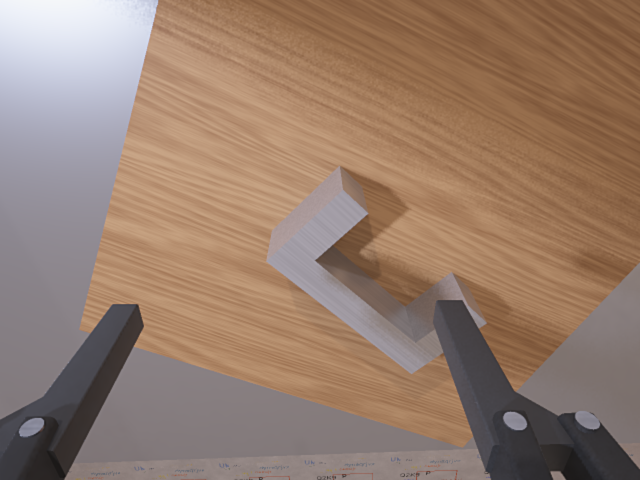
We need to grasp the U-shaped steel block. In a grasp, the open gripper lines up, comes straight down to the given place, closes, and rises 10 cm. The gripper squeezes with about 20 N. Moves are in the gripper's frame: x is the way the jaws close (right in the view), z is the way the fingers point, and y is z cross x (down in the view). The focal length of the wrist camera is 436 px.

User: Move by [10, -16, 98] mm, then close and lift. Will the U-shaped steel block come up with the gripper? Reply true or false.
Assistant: false

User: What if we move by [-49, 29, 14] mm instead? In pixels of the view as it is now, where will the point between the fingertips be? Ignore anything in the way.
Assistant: [159, 353]

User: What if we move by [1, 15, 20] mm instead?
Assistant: [296, 310]

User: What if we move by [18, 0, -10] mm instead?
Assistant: [349, 334]

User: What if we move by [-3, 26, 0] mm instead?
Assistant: [283, 376]
